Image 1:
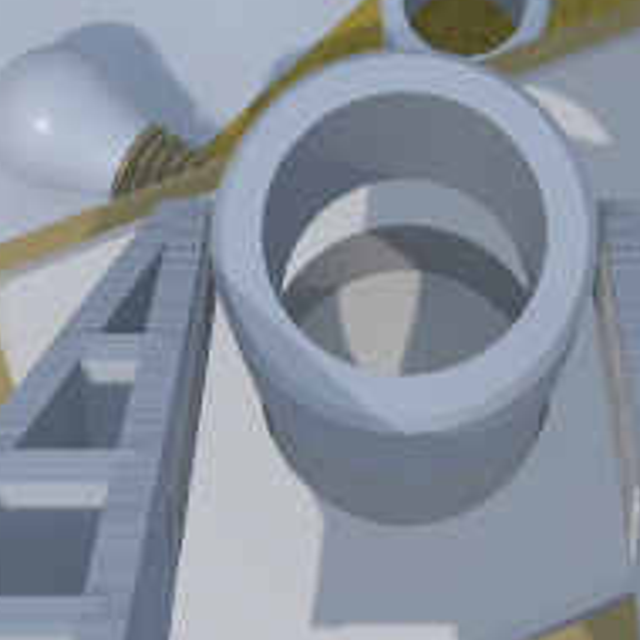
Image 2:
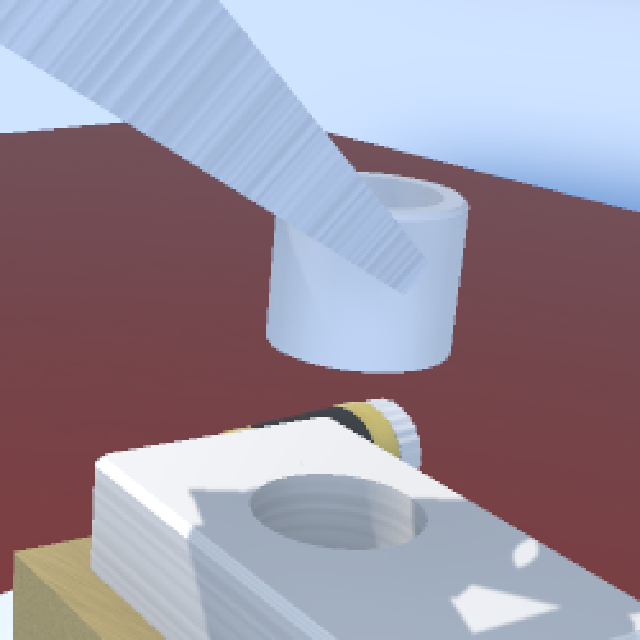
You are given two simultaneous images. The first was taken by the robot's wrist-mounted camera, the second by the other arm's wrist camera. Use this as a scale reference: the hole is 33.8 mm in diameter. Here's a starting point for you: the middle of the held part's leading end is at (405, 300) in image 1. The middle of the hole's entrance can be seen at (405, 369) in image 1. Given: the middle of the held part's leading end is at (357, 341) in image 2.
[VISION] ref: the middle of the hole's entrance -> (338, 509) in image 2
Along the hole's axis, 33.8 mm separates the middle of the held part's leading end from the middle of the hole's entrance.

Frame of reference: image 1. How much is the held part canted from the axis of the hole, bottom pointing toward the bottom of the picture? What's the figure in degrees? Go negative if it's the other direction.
0

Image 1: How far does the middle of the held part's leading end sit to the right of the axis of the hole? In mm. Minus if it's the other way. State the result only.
0

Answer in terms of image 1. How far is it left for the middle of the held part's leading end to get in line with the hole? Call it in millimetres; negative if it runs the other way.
0

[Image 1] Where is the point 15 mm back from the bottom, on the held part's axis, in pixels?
(404, 263)

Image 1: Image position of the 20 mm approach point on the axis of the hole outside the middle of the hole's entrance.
(405, 332)

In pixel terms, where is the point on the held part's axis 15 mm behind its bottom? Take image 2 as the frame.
(366, 260)

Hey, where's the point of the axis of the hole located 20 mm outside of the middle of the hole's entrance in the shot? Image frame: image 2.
(349, 411)

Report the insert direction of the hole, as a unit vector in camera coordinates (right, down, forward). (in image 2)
[-0.08, 0.92, 0.38]

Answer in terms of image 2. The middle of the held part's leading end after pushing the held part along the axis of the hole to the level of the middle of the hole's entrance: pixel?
(339, 509)

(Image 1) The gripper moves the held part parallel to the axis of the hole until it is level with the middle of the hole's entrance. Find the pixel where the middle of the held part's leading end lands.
(405, 368)
